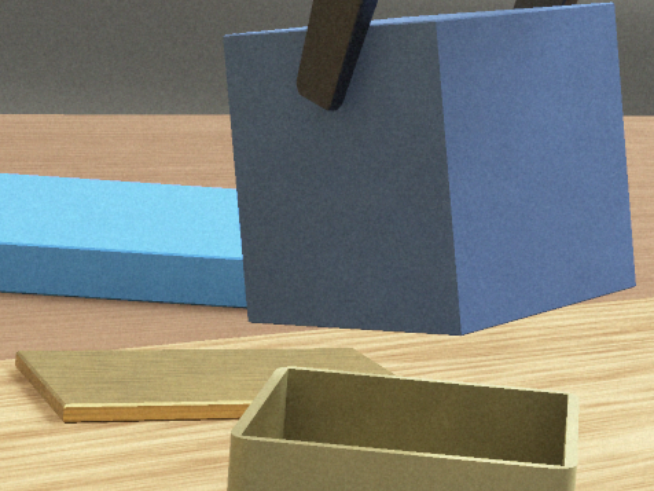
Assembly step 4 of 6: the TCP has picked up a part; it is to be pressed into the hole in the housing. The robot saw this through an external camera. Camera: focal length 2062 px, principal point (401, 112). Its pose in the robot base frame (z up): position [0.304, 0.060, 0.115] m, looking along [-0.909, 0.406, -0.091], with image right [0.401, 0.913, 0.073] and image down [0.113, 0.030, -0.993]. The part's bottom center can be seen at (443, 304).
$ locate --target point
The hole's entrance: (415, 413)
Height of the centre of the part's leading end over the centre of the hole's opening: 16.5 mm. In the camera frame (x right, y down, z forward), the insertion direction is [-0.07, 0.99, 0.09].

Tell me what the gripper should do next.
Tilt the part's top 9° right, pivoting on its bottom. Roll it 36° counterclockwise, as seen from its top. Move the part 3.1 mm left and 4.7 mm toward the camera. Then push it straight in.

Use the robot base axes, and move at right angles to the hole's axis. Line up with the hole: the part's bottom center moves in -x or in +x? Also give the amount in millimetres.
3.0 mm +x

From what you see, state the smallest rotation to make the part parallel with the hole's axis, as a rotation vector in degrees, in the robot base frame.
[-7, 5, 0]

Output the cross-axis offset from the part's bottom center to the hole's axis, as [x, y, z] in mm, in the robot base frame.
[3.0, -4.8, 0.0]

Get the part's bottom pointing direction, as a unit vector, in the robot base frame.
[0.09, 0.13, -0.99]

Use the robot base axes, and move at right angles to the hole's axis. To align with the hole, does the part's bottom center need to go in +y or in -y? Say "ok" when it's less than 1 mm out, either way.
-y
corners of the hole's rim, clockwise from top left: (288, 368), (568, 394), (564, 466), (240, 435)
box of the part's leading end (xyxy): [248, 278, 636, 336]
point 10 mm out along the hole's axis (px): (420, 350)
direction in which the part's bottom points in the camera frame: [0.08, 0.99, 0.06]
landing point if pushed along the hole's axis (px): (435, 407)
